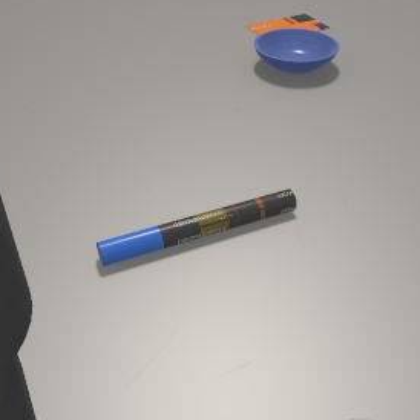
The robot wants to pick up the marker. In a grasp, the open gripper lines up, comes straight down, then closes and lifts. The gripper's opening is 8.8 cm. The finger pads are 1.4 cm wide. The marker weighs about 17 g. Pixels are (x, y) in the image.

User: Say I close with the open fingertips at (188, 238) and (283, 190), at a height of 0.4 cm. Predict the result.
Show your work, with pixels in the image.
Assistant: Way in: a finger hits the marker at (183, 221).
Answer: A finger hits the marker on the way in.
